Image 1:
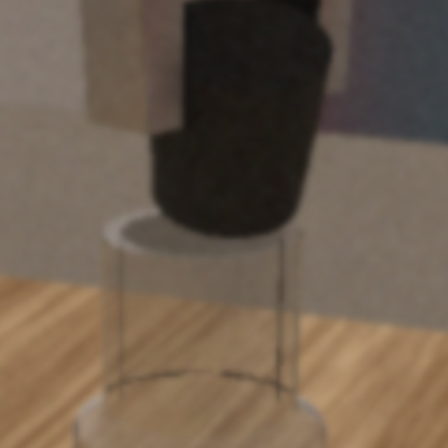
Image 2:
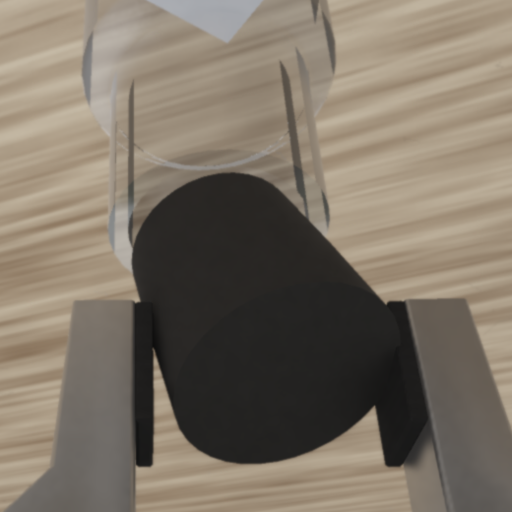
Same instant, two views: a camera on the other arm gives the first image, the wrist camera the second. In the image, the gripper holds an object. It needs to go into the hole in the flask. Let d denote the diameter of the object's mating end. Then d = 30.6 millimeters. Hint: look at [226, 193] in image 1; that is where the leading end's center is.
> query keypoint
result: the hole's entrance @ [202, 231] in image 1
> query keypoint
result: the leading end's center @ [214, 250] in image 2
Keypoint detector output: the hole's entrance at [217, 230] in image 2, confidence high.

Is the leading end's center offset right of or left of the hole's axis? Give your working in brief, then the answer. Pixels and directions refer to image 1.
Leading end at [226, 193], hole at [202, 231]
Gap along the axis ≈ 8.1 mm
Pushed straight in, it lands at [225, 235]
Its miss has a component of 22.9 px right
Scale that way ≈ 5.3 px/mm
Offset = 22.9 / 5.3 = 4.3 mm
Answer: right
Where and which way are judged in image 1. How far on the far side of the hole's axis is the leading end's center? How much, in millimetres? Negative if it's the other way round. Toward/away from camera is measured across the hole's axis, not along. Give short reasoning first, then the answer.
Image 1: leading end at [226, 193], hole at [202, 231]
Image 2: leading end at [214, 250], hole at [217, 230]
Let g be the gap along the axis, d the offset away from image 1's camera, and s the offset to the right in image 1
s ≈ 4.3 mm
In image 1 it looks 7.3 mm out along the axis: 0.96 g + 0.27 d = 7.3
In image 2 it looks -0.7 mm across the axis (right is positive): -0.84 d - 0.54 s = -0.7
Solving: g = 8.1 mm, d = -1.9 mm
Answer: -1.9
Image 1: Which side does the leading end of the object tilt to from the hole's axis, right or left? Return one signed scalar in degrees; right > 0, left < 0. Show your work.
Leading end at [226, 193]
30 mm back along its center line: [239, 54]
If it were straight, that would be at [229, 32]
The difference has a component of 10.7 px right
At about 5.6 px/mm, that's 10.7 / 5.6 = 1.9 mm
Its tail end leans asin(1.9 / 30) = 4° that way, so its leading end points left
Answer: -4
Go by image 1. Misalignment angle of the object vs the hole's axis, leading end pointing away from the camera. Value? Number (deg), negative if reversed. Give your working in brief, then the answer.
If it were straight, the object would be seen about 76° from end-on
It's seen about 54° from end-on
Its tail end leans 76 - 54 = 22° closer to the camera, so its leading end points farther from the camera
Answer: 22
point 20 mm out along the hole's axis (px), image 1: [204, 128]
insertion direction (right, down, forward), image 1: [-0.02, 0.95, 0.31]
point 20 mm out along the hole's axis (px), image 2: [224, 325]
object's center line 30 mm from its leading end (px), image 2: [280, 367]
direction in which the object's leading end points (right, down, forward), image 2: [-0.22, -0.63, 0.74]
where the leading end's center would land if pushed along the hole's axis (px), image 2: [212, 212]
